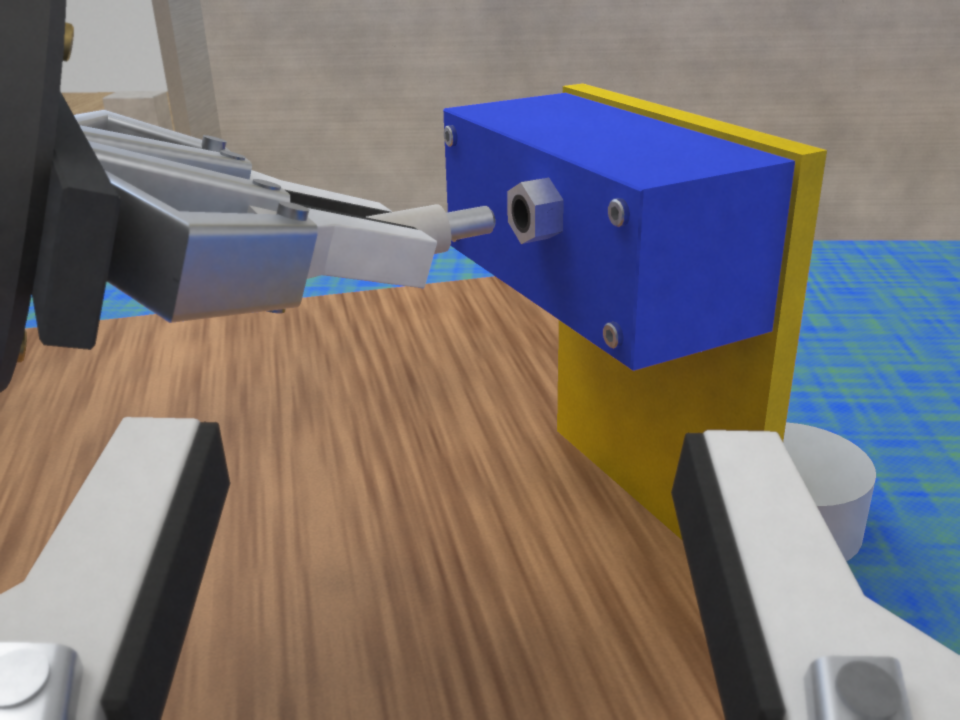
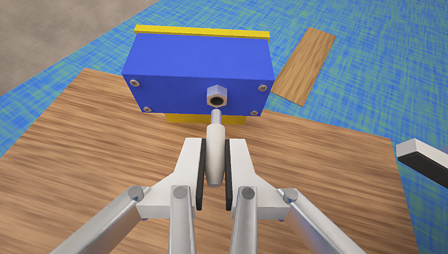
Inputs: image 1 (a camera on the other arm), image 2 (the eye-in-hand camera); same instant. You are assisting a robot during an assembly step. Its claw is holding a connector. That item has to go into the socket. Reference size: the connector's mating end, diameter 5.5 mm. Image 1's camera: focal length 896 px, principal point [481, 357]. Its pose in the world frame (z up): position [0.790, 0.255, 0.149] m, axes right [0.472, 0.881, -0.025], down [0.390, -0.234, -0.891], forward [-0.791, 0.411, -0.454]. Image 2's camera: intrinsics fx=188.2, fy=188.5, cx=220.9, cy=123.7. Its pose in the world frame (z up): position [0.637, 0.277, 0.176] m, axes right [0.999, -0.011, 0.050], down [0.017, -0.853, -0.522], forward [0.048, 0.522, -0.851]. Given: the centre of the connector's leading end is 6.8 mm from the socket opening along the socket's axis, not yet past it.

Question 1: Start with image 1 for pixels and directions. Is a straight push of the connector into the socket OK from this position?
Yes. It's lined up and straight, so guide it straight in.
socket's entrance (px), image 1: [520, 213]
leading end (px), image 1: [490, 218]
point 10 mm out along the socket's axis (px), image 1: [476, 222]
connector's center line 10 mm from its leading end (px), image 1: [445, 227]
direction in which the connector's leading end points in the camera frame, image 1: [0.89, -0.23, 0.40]
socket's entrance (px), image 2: [216, 101]
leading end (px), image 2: [216, 110]
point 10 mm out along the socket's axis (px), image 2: [216, 115]
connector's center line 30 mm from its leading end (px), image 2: [215, 163]
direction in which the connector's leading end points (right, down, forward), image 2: [0.01, -0.85, 0.52]
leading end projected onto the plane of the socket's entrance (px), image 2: [216, 101]
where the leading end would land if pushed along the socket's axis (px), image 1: [520, 213]
